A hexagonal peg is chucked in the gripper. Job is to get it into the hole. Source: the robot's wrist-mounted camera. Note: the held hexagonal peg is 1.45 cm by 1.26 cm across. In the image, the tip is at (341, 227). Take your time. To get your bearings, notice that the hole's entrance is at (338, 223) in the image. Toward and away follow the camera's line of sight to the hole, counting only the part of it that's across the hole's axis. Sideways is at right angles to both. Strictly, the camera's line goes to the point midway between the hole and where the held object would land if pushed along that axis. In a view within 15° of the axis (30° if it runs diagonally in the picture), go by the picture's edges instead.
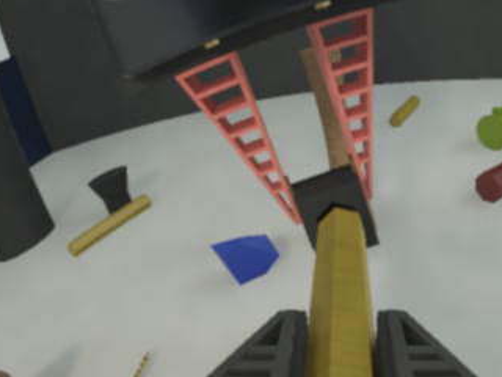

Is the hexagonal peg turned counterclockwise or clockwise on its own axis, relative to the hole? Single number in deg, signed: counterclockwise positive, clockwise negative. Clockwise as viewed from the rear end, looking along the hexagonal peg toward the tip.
-2
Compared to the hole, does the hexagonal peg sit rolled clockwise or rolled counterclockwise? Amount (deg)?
Clockwise, 2°
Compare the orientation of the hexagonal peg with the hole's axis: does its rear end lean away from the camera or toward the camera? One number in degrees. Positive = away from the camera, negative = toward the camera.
0
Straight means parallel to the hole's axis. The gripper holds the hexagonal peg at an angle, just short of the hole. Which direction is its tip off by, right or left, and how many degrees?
Right, 8 degrees
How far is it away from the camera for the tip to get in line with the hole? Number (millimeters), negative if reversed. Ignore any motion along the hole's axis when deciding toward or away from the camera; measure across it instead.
+4.4
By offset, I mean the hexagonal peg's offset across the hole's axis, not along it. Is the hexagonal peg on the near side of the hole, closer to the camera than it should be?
Yes
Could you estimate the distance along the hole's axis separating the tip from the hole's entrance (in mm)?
17.8 mm
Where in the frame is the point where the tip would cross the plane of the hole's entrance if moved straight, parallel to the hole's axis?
(335, 212)
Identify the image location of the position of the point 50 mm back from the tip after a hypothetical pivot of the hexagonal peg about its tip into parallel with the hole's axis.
(371, 298)
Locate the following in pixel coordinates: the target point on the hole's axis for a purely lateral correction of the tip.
(345, 240)
